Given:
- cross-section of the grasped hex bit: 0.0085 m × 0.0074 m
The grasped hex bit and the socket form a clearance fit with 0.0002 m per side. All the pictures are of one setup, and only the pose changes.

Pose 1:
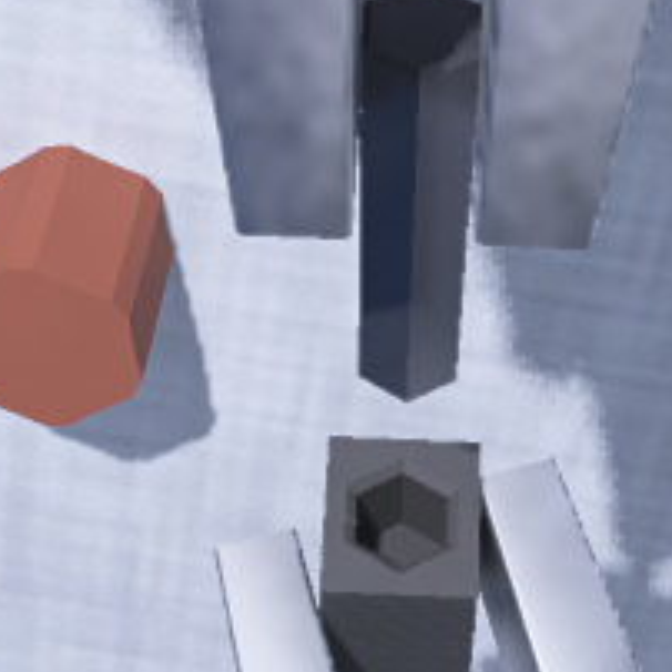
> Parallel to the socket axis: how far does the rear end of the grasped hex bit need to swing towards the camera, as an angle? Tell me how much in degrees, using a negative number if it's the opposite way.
0
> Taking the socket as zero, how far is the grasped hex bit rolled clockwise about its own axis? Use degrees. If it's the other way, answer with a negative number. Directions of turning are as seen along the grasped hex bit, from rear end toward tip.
0
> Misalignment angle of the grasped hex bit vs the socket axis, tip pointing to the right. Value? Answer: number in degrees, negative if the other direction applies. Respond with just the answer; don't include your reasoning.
0
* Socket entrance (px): [401, 515]

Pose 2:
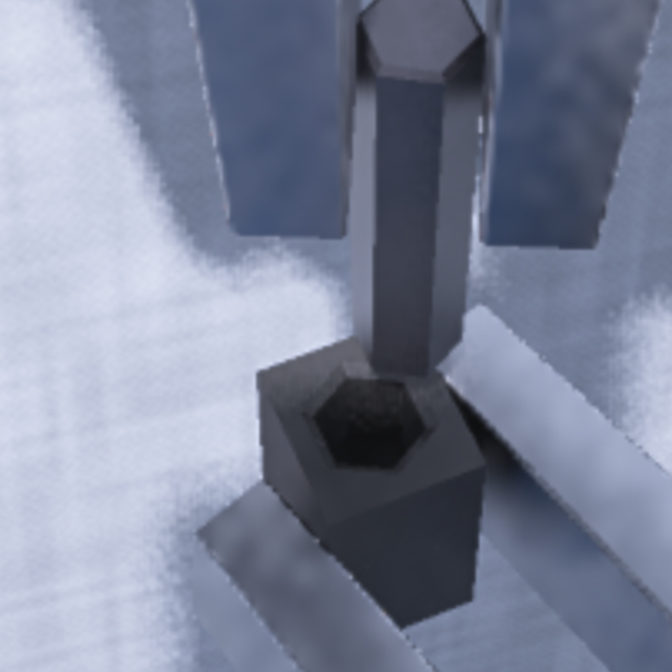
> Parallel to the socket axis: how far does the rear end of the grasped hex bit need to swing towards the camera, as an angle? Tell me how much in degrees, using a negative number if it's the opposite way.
-3
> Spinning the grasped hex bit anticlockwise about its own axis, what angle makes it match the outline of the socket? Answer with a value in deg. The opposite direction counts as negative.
3
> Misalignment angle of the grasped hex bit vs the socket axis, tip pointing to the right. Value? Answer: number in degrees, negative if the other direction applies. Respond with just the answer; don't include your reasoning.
0
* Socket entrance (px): [369, 417]

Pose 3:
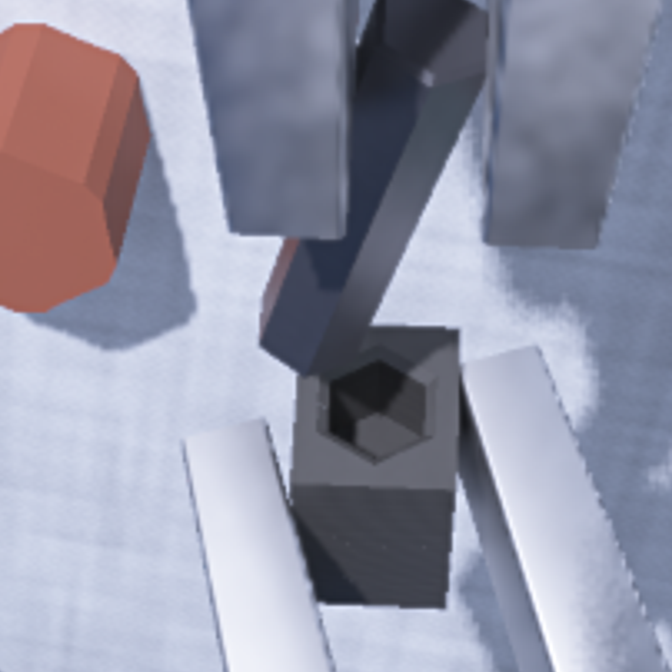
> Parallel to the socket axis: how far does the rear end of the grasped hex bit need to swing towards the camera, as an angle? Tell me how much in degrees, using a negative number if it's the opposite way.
0
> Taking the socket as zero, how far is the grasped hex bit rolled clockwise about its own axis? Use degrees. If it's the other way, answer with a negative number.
0
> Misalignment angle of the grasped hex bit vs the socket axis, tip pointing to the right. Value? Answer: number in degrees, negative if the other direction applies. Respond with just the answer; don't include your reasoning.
-13
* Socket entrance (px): [377, 403]

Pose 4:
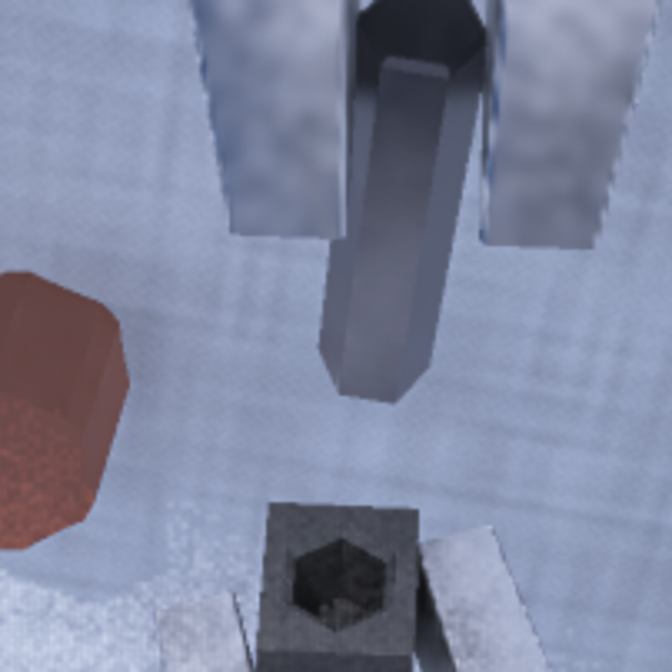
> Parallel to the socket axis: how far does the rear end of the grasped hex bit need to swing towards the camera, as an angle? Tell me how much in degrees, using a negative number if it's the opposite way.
-6
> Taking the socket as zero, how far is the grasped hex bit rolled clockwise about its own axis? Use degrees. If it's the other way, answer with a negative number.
-24
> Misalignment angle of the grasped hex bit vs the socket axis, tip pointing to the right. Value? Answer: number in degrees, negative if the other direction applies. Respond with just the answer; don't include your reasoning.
-4
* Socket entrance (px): [339, 577]

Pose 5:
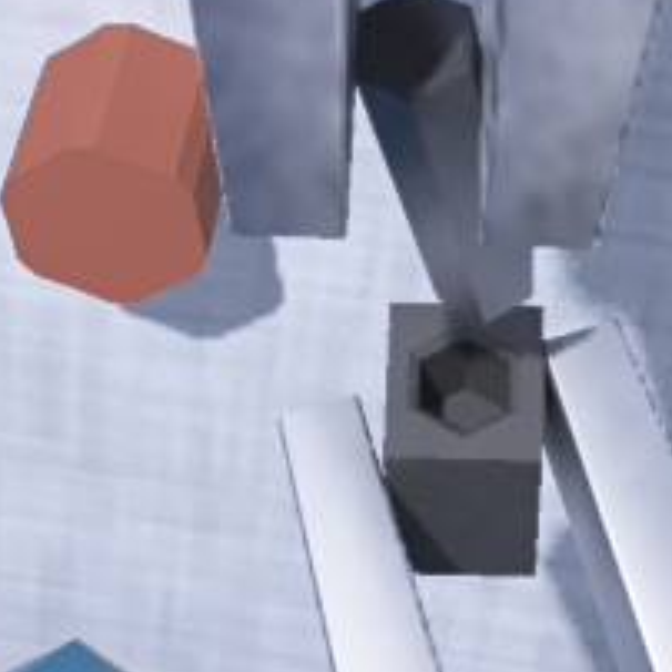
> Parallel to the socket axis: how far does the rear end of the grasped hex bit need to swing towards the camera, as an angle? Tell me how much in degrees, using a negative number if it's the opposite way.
-9
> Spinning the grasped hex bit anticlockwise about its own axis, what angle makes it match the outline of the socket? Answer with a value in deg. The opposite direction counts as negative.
0
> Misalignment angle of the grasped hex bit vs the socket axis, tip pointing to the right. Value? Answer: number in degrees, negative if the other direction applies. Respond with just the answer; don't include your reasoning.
7
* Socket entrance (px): [464, 379]

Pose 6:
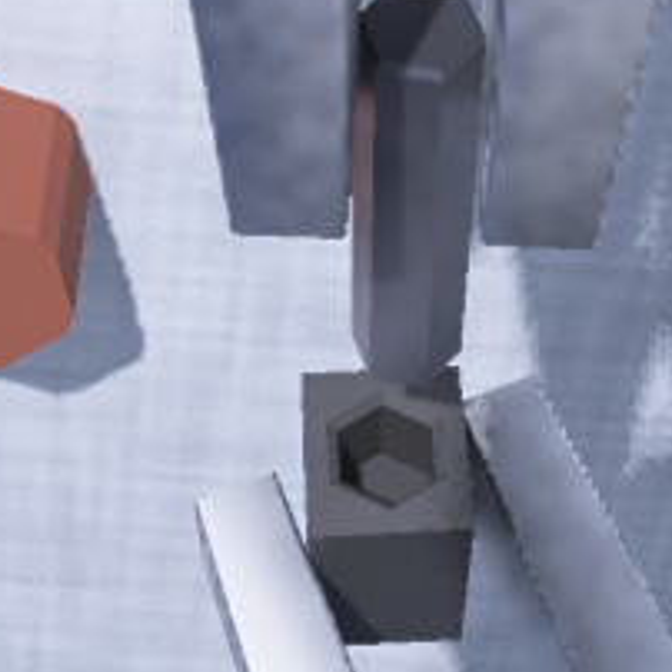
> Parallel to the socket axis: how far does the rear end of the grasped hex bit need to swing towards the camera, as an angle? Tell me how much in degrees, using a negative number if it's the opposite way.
1
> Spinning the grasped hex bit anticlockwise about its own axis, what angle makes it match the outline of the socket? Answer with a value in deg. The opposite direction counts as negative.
-15
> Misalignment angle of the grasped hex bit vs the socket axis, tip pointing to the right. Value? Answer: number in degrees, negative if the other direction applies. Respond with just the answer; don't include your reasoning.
0
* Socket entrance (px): [386, 449]
